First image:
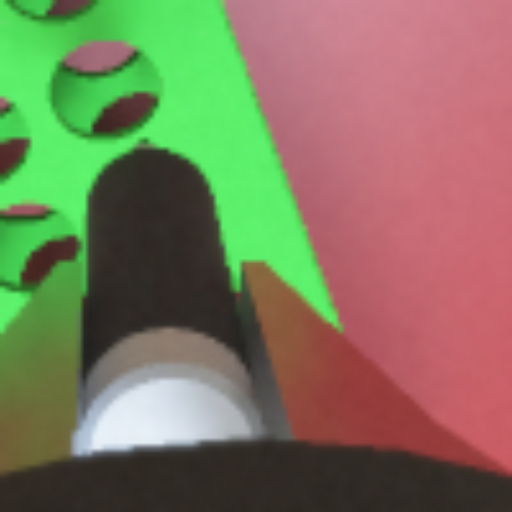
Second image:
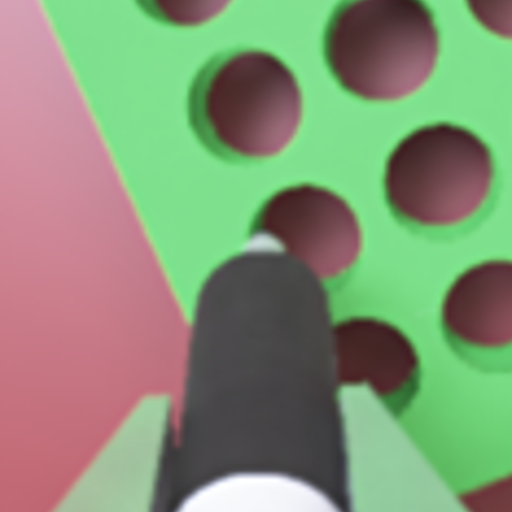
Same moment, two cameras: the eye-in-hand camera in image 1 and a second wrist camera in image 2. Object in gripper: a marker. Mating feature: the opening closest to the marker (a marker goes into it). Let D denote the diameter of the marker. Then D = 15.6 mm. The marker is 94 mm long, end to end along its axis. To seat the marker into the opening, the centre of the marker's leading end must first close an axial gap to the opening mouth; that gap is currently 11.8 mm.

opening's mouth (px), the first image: x=105, y=91
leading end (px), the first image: x=144, y=144
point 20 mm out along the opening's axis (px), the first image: x=116, y=160
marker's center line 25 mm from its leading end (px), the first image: x=149, y=199
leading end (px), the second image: x=263, y=235
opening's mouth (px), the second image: x=305, y=241
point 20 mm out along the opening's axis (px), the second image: x=294, y=257
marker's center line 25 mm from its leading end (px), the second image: x=262, y=301
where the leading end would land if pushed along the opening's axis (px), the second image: x=271, y=227
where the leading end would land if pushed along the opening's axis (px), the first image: x=136, y=104
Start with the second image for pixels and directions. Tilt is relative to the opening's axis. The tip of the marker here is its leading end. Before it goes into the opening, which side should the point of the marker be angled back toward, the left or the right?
It should be angled back toward the right.
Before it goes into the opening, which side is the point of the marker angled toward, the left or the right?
It's angled toward the left.
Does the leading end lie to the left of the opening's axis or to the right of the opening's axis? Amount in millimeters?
4.7 mm left
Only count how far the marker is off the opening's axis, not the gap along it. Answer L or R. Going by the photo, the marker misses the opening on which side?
L
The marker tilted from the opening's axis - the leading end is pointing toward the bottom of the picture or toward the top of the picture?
up
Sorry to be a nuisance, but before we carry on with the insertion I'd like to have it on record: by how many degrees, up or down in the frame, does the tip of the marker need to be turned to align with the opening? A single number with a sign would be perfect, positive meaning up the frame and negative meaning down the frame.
-12.5°
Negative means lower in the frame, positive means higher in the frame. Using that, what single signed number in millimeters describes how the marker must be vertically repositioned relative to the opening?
-1.9 mm
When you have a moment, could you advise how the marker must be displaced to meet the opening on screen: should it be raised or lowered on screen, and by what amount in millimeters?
Lowered, 1.9 mm
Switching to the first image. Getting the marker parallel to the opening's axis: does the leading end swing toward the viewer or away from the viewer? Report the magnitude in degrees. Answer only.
13.3 deg toward
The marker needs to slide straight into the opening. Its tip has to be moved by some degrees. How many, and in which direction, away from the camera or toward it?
13.3 degrees, toward the camera.
